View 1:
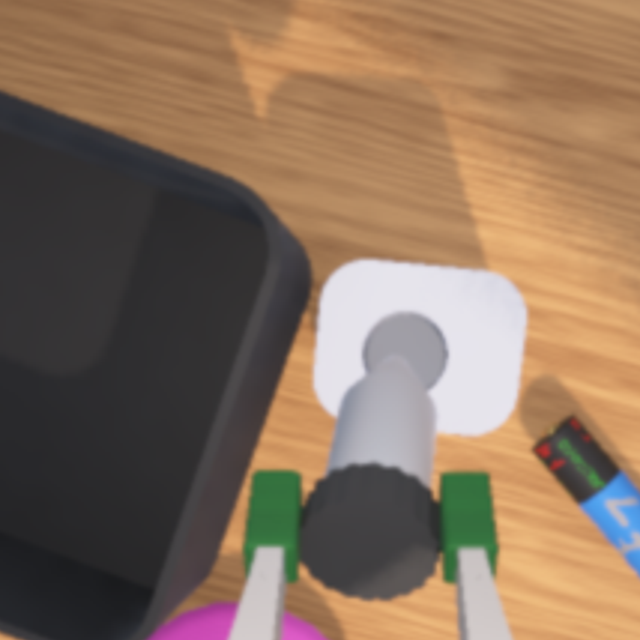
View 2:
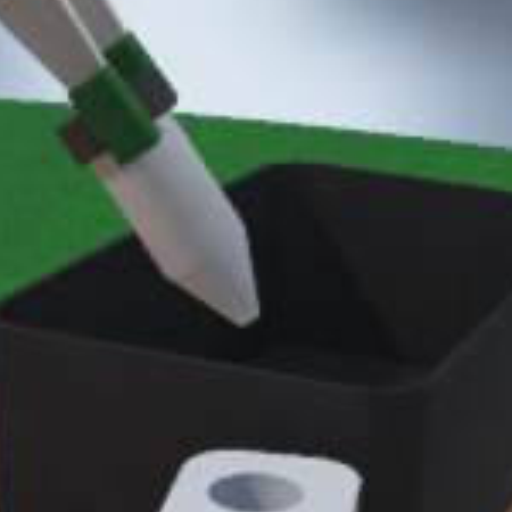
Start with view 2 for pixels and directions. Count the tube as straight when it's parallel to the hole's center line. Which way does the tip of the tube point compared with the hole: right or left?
Right
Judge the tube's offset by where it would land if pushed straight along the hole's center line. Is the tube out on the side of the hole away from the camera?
Yes
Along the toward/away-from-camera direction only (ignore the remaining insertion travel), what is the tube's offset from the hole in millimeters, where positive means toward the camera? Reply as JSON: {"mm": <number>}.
{"mm": -1.5}
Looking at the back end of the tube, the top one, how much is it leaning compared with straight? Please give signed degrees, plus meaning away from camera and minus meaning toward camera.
+6°
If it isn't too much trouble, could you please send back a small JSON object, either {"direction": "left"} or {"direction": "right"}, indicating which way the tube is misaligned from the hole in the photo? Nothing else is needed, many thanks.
{"direction": "left"}
